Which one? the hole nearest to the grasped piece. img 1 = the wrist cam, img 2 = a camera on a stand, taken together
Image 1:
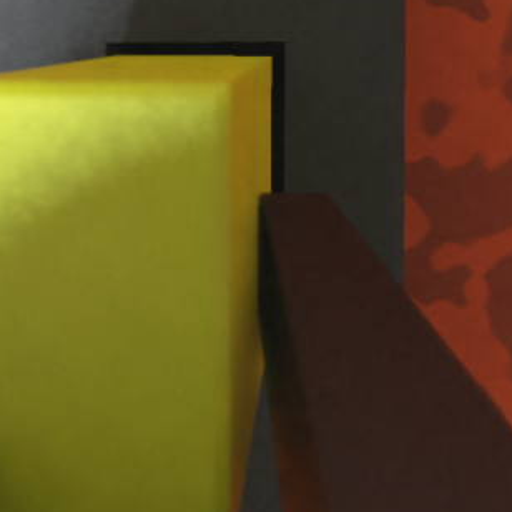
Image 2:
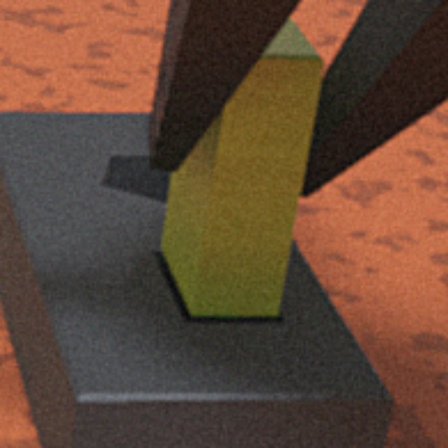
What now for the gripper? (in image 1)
It's lined up and straight, so push it straight in.
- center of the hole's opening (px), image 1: [193, 186]
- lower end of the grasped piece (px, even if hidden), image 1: [193, 188]
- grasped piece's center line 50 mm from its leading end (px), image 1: [84, 327]
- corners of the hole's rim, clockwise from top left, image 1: [105, 42], [284, 41], [284, 333], [106, 324]
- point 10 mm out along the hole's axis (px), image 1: [178, 200]
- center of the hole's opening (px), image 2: [216, 285]
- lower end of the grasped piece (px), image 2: [216, 283]
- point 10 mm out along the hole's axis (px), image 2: [222, 237]
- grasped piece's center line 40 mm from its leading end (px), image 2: [250, 83]
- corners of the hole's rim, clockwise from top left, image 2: [151, 251], [245, 251], [285, 322], [185, 322]
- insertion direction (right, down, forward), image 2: [-0.03, 0.89, 0.45]
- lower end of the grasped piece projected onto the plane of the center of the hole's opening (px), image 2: [216, 286]
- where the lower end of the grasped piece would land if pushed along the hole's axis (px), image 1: [193, 187]
